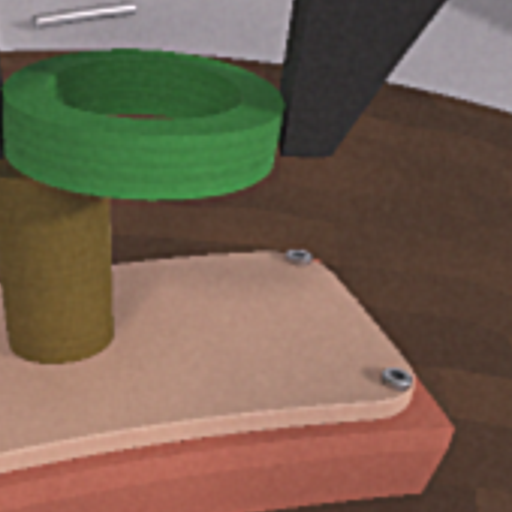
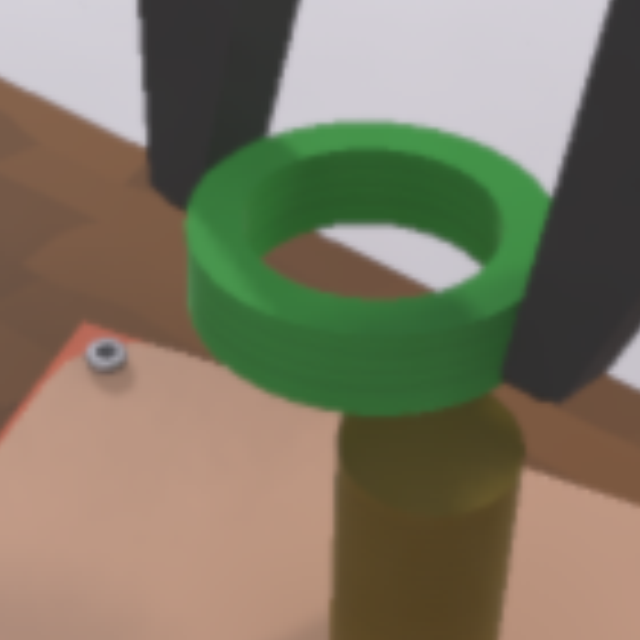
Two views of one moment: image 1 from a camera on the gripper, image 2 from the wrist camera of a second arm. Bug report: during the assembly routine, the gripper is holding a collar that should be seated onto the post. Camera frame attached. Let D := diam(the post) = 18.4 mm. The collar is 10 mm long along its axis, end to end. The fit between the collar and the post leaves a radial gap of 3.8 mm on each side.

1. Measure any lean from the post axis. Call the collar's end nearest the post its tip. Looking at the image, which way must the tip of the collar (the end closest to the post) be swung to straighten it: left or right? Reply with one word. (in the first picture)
right
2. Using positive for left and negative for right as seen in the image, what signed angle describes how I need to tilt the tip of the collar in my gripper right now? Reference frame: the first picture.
-4°
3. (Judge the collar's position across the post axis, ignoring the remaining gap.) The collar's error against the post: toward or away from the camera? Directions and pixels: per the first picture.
Toward
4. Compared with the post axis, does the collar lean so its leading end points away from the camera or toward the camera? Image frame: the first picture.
away
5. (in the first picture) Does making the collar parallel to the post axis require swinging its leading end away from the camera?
no
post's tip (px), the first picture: (46, 159)
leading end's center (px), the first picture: (139, 145)
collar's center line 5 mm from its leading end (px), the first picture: (142, 115)
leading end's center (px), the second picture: (369, 298)
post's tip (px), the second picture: (430, 442)
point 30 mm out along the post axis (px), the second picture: (450, 212)
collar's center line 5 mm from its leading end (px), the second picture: (370, 258)
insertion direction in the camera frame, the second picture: [0.02, 0.74, 0.67]
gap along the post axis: 4.7 mm
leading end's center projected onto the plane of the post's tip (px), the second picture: (367, 330)
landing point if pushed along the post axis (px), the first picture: (139, 173)
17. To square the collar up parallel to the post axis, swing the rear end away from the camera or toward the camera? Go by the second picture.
toward
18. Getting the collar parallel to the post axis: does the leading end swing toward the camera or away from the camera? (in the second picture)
away
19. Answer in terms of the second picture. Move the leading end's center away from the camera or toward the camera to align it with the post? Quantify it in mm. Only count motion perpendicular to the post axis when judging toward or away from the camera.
toward, 14.7 mm
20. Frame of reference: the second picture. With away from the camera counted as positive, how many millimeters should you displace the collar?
-14.7 mm
